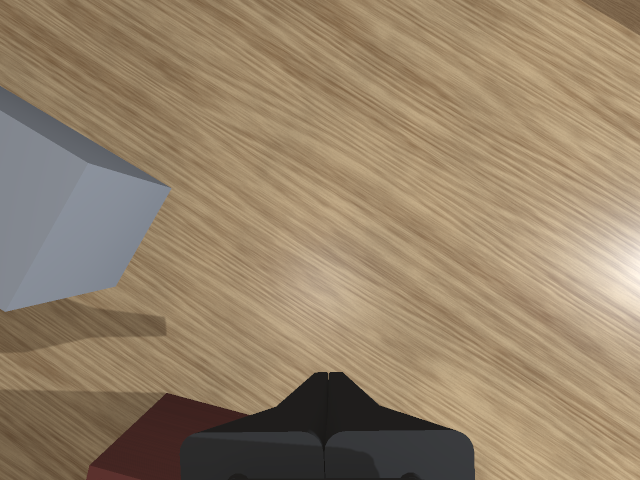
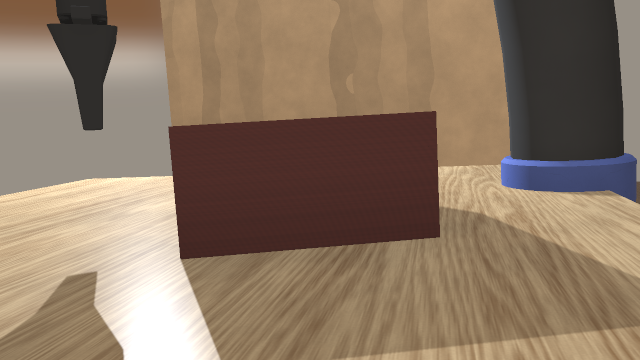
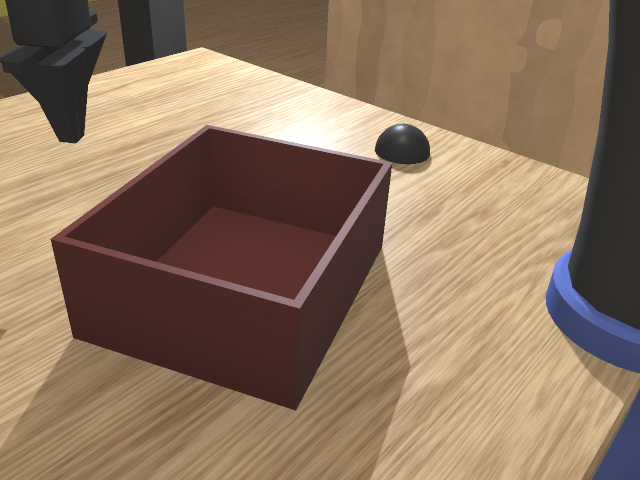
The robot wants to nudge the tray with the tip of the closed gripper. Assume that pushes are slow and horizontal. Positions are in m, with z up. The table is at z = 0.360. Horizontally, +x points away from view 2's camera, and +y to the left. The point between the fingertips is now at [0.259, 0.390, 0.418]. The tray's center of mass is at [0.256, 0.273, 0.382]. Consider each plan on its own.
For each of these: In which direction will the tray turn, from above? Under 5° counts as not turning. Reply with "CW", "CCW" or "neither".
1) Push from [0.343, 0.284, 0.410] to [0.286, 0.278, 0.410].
neither
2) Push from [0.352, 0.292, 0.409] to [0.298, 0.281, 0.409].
neither
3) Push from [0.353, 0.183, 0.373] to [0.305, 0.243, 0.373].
CCW
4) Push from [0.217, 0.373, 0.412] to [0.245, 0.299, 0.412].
neither
